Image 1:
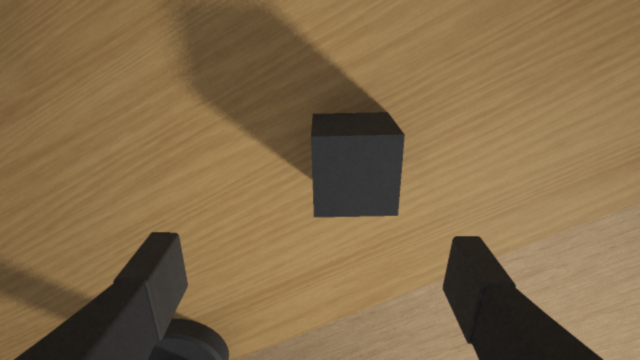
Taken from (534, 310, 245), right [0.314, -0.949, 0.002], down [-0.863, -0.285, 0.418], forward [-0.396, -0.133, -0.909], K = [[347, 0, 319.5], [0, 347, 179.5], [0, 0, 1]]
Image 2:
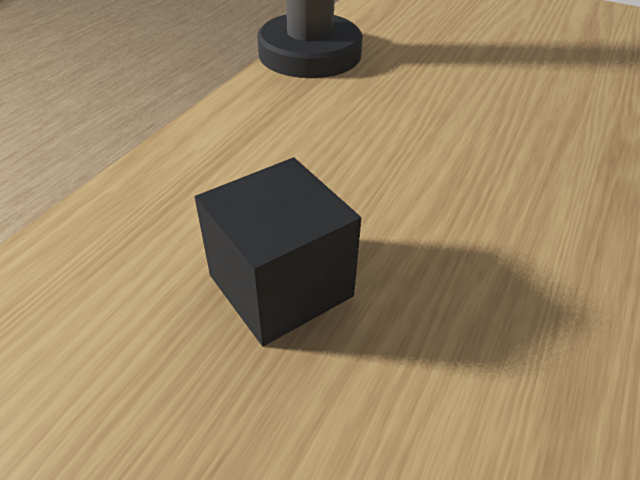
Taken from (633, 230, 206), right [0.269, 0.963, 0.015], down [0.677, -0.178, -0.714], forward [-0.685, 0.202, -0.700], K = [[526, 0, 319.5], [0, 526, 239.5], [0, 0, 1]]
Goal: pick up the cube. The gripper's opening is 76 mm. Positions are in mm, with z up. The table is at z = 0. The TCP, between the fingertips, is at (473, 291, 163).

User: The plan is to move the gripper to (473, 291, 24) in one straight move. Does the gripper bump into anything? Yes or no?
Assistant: Yes

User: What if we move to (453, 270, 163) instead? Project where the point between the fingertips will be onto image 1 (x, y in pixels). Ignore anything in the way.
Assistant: (357, 324)

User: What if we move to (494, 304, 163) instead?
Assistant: (293, 187)

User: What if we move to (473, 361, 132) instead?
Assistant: (124, 153)

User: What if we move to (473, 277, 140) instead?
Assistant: (352, 229)
